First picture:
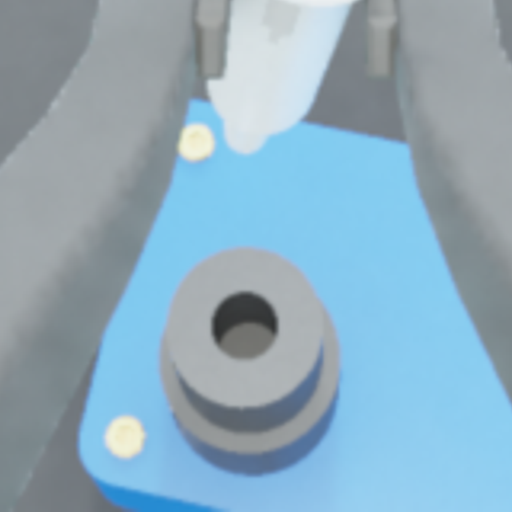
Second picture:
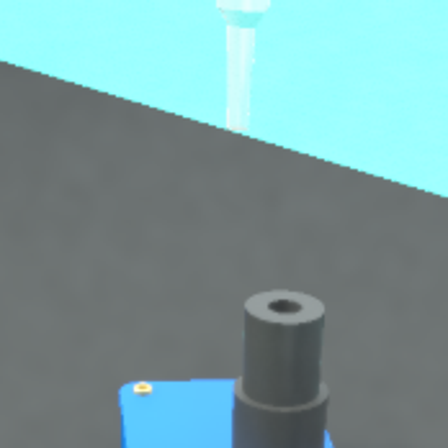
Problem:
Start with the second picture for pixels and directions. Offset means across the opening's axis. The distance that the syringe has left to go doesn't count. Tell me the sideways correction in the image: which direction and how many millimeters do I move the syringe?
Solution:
Right, 10.7 mm

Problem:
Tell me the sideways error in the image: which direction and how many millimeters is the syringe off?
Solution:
Left, 10.7 mm

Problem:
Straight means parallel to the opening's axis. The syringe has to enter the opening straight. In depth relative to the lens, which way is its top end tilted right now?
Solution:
Away from the lens

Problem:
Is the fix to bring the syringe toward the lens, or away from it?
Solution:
Away from the lens, 3.0 mm.

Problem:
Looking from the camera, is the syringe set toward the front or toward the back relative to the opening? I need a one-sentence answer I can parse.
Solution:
It is set toward the front.
